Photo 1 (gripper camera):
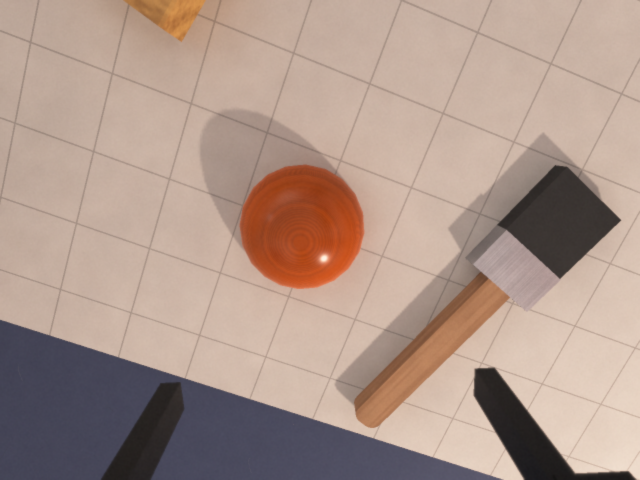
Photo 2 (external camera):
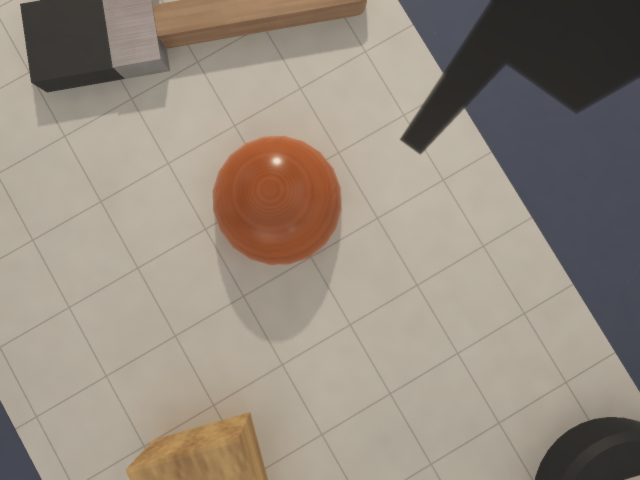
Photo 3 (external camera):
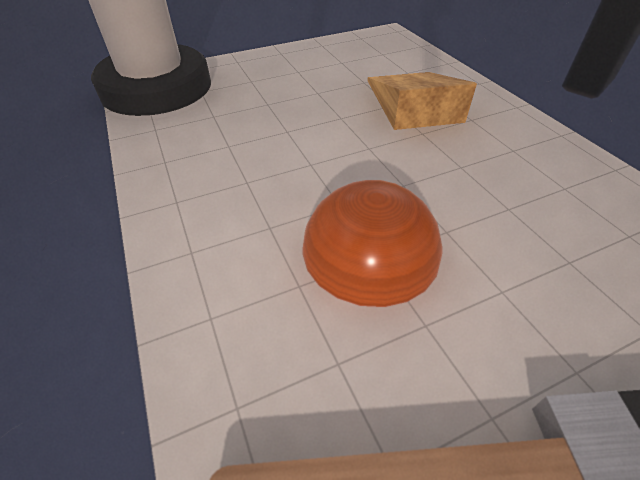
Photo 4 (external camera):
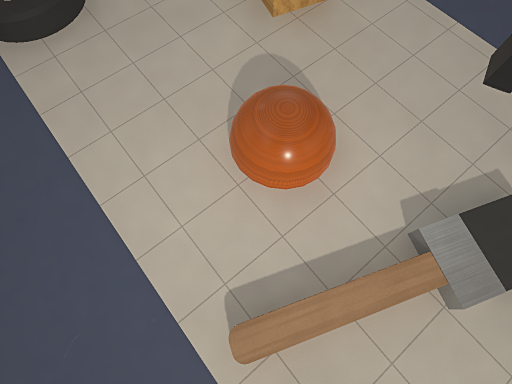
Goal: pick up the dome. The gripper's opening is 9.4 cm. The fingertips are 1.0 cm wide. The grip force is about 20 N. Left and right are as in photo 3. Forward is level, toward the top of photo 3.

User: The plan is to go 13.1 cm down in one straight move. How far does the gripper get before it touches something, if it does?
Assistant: About 11.8 cm
